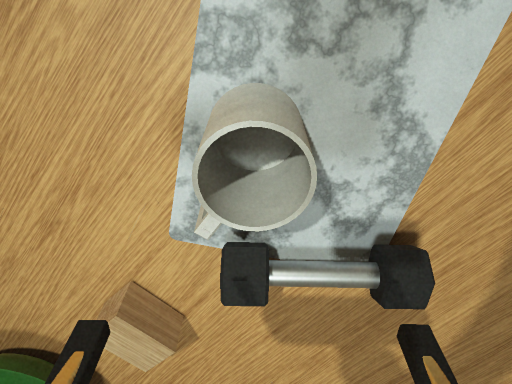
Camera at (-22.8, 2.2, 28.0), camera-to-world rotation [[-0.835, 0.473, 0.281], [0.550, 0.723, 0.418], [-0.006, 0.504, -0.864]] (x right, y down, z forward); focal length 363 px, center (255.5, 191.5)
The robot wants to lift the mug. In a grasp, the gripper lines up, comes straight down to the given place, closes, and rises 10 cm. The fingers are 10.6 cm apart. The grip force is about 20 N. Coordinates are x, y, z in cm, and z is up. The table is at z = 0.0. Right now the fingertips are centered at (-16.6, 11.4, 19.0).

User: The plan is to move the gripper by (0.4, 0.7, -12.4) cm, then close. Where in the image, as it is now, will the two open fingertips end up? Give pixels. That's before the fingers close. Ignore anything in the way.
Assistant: (177, 183) and (334, 185)

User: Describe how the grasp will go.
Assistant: It's held firmly, and lifts cleanly.

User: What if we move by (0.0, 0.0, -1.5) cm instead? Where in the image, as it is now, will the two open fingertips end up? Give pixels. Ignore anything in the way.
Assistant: (123, 294) and (384, 298)

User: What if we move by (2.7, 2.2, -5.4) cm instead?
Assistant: (137, 286) and (332, 289)

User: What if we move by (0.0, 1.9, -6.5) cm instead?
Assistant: (177, 247) and (371, 250)

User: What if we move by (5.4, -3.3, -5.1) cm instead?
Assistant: (18, 243) and (233, 246)
